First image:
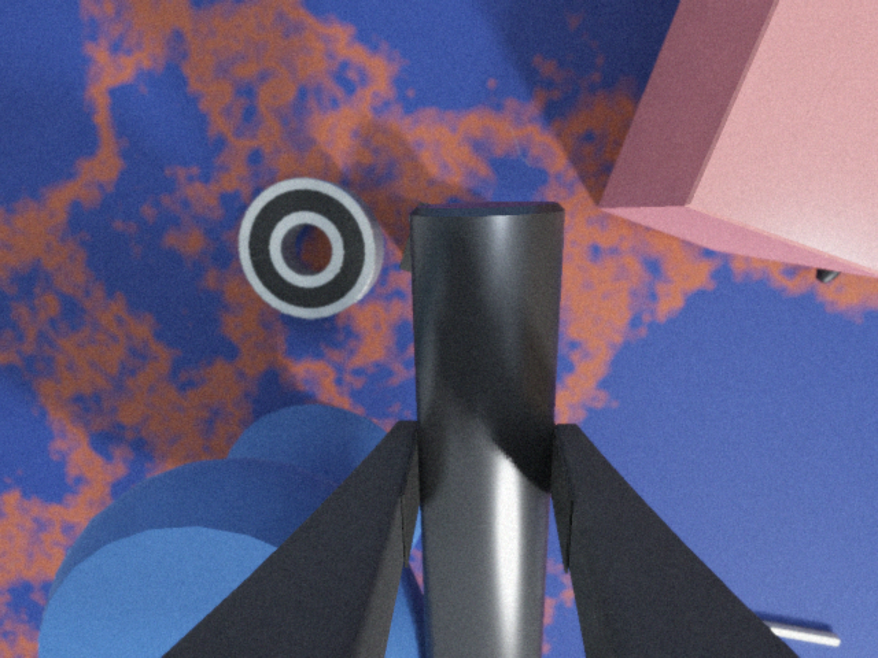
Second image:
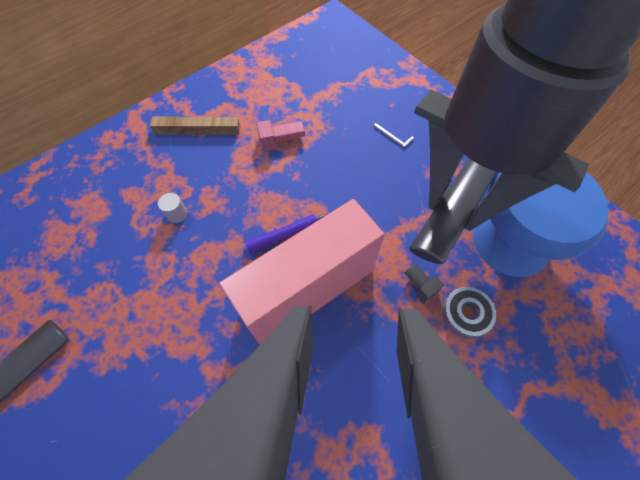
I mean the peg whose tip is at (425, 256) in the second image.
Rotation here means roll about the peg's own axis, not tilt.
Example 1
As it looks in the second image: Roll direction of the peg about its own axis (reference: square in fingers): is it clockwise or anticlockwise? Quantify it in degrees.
14° anticlockwise
